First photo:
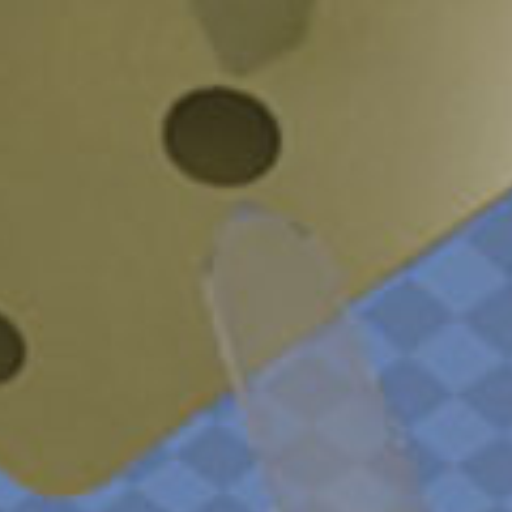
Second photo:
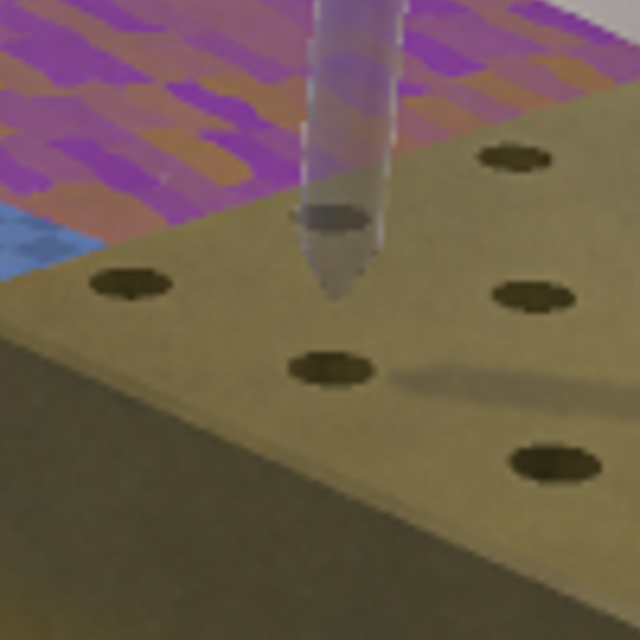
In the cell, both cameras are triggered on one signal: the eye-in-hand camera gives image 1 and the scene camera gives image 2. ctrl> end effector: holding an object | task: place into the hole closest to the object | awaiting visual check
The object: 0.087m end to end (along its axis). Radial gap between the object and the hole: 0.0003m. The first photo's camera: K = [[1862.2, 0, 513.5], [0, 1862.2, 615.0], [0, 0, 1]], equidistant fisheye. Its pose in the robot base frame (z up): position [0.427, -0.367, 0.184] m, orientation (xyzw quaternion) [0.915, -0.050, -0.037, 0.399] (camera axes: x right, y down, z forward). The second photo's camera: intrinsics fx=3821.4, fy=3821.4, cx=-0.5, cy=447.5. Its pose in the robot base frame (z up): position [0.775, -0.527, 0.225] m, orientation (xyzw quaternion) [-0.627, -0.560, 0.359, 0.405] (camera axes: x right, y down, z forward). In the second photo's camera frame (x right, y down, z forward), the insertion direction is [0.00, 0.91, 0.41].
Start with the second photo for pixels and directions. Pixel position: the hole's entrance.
(331, 368)

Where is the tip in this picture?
(334, 294)

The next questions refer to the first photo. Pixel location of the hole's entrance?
(221, 138)

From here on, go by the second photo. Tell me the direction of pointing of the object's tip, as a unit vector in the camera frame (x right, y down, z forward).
[-0.01, 0.73, 0.69]

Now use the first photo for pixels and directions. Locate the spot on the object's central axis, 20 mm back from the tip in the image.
(299, 370)

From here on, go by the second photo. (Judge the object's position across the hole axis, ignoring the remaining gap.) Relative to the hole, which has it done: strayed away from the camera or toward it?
toward

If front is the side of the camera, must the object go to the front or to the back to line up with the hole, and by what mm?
To the back, 3.3 mm.

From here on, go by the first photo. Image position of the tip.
(243, 213)

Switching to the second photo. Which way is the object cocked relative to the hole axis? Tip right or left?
left

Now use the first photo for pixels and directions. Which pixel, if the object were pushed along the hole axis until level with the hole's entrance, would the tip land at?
(261, 140)

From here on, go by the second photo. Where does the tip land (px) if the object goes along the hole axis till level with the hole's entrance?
(330, 380)

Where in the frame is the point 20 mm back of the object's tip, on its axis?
(347, 151)

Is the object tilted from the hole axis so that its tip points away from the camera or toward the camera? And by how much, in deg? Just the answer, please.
19° away

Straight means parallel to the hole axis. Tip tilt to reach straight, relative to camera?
19° toward the camera.

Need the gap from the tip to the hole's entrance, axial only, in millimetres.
10.4
